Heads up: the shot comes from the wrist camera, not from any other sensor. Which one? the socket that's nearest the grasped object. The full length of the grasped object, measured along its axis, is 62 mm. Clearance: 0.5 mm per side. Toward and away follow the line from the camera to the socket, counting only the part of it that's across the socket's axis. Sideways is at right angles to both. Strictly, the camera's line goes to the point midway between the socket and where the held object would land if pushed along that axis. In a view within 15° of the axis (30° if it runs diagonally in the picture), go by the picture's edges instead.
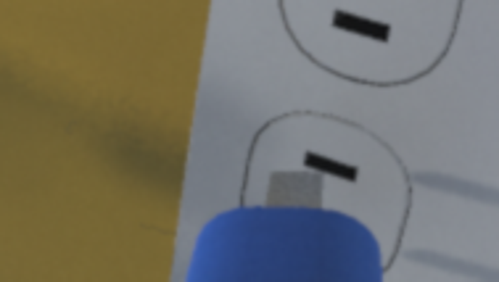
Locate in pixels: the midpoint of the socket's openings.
[322, 203]

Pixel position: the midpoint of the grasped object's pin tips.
[298, 216]

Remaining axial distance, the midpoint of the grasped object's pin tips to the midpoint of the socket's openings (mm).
8.5 mm

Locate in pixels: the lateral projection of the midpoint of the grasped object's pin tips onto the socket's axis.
[298, 235]

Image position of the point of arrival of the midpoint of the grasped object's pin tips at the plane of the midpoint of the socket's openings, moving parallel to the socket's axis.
[322, 184]

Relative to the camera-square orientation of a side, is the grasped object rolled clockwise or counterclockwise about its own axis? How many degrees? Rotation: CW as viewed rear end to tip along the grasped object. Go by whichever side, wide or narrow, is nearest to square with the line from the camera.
counterclockwise, 6°

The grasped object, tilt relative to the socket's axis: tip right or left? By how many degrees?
left, 17°

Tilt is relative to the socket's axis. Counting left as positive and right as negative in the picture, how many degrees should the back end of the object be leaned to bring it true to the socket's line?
17°

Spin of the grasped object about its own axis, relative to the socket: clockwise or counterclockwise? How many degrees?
counterclockwise, 11°

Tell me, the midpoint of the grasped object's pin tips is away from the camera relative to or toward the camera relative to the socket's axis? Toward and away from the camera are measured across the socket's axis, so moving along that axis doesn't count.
toward

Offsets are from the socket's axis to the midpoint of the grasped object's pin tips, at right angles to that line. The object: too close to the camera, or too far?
Too close
